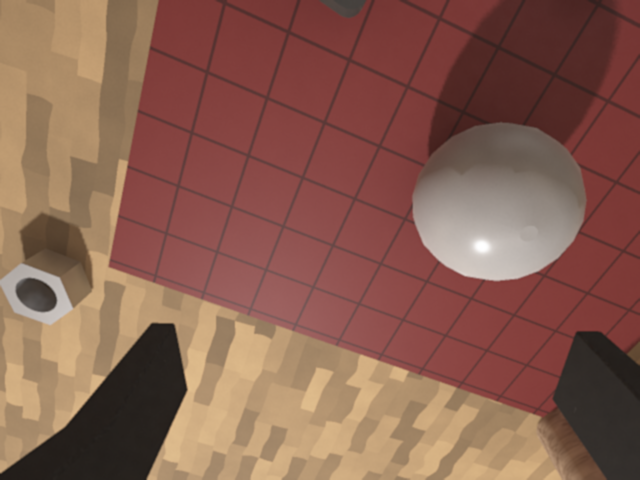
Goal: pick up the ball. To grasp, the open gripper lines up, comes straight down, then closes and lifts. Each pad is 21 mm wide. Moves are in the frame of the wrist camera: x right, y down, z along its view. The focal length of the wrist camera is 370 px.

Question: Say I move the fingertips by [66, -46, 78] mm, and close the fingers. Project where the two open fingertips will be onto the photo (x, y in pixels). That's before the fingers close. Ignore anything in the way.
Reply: [390, 203] and [596, 205]

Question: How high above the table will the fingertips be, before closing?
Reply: 45 mm

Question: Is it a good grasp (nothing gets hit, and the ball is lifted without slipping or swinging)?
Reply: Yes.

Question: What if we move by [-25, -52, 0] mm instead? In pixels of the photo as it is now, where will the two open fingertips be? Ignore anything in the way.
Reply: [80, 145] and [459, 147]

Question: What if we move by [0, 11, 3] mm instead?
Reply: [186, 397] and [555, 406]

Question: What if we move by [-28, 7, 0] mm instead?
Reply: [69, 385] and [447, 394]

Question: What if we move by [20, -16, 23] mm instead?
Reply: [274, 281] and [580, 286]

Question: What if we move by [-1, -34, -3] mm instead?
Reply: [174, 217] and [567, 222]

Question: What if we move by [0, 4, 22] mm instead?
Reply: [208, 349] and [515, 355]

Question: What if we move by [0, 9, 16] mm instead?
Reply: [202, 371] and [526, 379]
